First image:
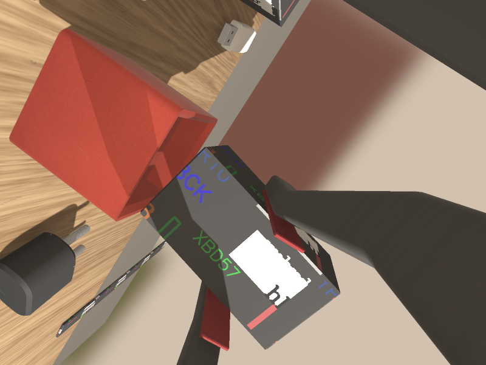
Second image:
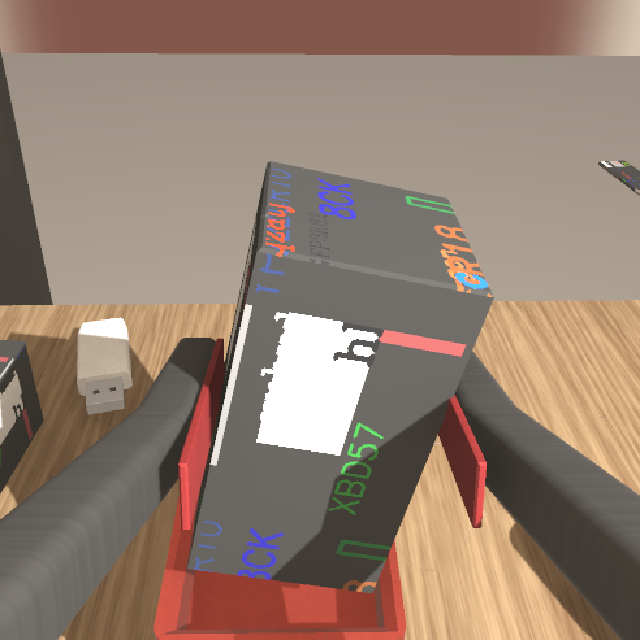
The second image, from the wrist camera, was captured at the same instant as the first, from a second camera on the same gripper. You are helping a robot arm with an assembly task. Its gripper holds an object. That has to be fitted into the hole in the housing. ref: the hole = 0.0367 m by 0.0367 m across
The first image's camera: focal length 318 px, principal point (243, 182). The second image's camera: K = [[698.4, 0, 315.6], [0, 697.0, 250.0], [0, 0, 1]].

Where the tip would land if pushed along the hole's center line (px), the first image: (173, 164)
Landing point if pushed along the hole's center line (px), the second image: (283, 532)
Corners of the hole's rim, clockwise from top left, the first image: (179, 119), (212, 125), (168, 195), (123, 212)
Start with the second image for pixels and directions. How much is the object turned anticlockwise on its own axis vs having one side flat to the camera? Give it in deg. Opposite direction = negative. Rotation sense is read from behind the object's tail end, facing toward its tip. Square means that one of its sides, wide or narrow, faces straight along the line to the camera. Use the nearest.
12
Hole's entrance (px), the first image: (173, 164)
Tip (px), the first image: (187, 174)
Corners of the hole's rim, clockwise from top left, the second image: (201, 463), (368, 463), (385, 620), (175, 622)
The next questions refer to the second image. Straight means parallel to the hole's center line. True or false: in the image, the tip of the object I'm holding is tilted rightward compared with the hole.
False
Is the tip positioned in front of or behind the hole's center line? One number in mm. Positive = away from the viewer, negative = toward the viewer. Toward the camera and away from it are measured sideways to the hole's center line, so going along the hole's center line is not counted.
0.1
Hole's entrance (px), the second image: (283, 533)
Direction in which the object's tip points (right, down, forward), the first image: [-0.68, -0.73, 0.02]
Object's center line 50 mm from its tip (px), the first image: (277, 272)
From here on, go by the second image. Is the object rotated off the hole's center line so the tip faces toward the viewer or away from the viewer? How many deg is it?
Toward, 1°
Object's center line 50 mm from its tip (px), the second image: (346, 292)
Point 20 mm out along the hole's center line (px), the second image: (281, 459)
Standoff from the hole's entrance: 6.9 mm
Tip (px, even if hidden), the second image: (282, 508)
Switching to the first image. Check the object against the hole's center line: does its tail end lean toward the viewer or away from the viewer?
Away
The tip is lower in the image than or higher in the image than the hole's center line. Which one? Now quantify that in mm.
0.0 mm
